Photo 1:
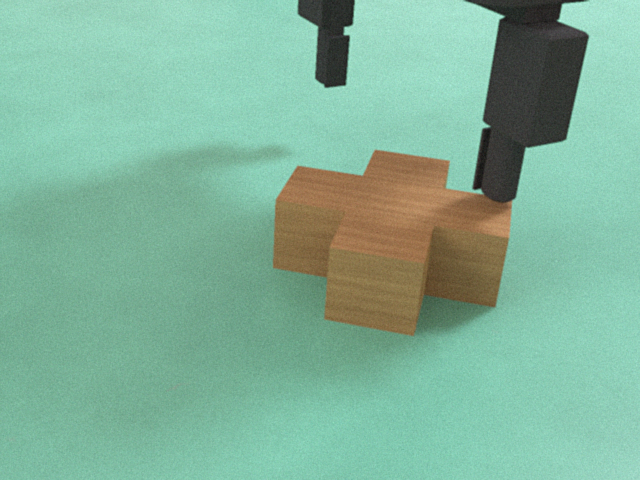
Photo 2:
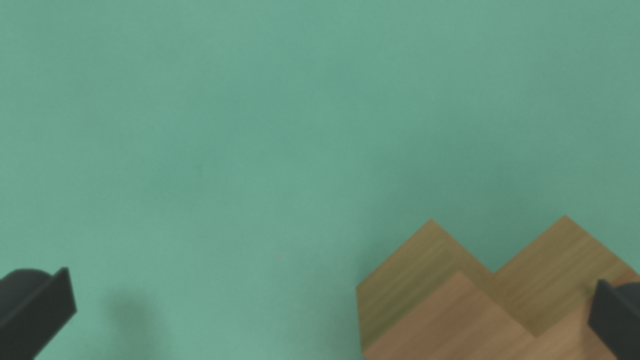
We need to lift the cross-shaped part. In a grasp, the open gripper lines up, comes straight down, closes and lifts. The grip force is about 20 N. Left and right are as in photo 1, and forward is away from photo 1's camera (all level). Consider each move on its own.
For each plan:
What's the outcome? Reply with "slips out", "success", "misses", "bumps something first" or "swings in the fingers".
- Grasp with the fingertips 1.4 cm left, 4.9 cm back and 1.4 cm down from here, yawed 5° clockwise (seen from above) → success
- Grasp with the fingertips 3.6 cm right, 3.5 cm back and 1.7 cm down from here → misses
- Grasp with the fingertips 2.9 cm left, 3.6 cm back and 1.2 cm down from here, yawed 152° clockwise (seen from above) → bumps something first
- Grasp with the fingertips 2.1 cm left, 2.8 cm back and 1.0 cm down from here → bumps something first
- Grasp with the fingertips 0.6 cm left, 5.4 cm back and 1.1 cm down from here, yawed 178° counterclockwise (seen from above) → success
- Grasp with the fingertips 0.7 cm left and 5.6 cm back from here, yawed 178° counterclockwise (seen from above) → misses
